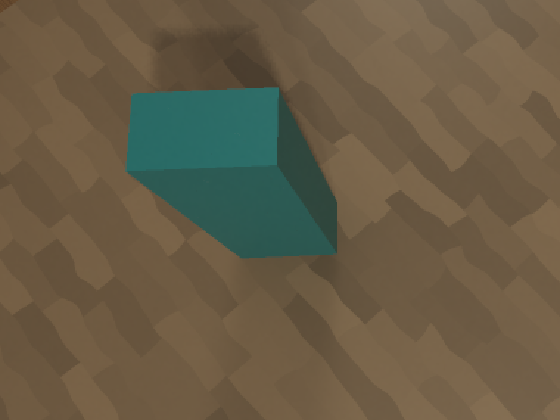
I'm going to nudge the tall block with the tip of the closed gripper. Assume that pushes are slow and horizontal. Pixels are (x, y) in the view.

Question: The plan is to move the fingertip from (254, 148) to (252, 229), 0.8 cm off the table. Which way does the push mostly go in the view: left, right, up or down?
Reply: down

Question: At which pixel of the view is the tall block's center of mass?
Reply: (256, 190)

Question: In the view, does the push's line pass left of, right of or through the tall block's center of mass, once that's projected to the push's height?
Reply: Left of it

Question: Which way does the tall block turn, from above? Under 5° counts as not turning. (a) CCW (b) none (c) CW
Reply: a
